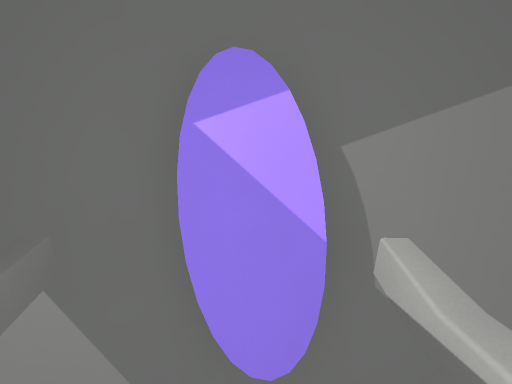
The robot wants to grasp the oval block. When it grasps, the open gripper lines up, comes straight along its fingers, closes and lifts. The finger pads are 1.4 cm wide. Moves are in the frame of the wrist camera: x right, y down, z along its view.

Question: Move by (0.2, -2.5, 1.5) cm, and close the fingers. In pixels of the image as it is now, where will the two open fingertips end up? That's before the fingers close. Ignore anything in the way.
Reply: (90, 176) and (365, 178)

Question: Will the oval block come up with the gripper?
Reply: No
